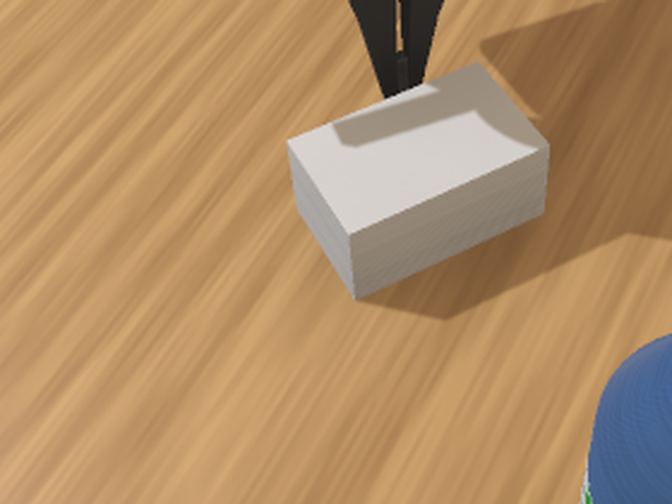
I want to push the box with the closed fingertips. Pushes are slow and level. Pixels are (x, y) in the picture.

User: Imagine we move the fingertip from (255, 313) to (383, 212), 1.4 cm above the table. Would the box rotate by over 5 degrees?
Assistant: No.
